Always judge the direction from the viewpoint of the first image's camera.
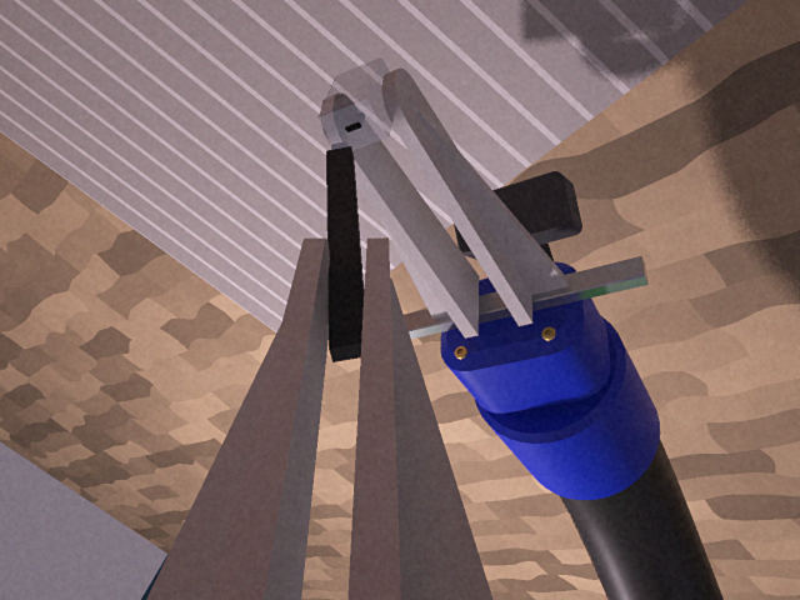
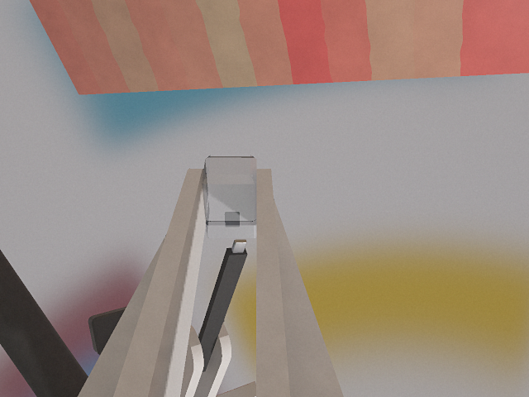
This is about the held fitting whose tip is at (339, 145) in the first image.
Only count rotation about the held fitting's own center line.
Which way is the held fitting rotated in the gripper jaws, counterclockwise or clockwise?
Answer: Counterclockwise

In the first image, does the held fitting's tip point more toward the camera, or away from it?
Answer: Away
